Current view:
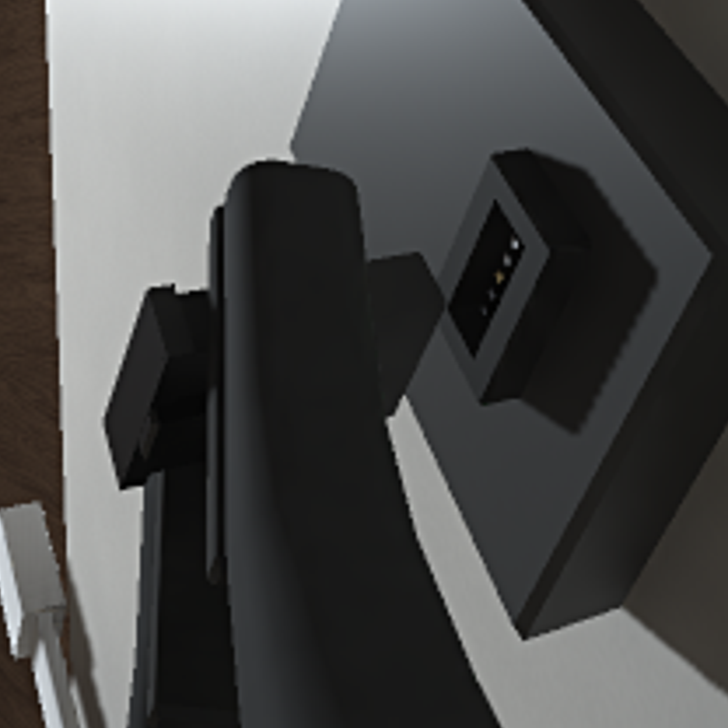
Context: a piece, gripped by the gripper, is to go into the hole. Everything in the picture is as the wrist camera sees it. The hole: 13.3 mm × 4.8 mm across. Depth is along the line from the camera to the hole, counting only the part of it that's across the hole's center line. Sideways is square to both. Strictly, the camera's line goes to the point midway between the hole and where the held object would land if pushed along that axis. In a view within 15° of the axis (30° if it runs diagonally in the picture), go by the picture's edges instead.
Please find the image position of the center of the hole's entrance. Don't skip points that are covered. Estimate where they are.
(484, 279)

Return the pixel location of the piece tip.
(410, 333)

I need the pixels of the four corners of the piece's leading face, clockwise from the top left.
(423, 250), (450, 304), (397, 415), (373, 360)

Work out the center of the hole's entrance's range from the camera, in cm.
12.1 cm

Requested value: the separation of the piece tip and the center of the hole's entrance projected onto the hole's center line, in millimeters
9.5

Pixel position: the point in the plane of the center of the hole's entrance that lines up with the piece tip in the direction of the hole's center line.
(509, 312)

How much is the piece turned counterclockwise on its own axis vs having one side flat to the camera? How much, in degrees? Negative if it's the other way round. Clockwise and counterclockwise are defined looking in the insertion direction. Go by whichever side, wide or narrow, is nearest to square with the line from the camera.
+30

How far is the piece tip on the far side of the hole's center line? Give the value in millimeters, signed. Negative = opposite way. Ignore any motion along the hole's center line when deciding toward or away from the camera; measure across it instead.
-2.5

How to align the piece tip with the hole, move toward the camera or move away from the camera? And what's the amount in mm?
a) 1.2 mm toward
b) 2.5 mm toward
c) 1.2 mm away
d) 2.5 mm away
d

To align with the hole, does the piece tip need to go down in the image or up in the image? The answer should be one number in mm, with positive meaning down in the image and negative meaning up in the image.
-2.7

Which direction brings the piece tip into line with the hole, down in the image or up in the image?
up

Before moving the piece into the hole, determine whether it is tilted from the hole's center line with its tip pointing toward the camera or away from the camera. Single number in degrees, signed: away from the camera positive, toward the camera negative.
0
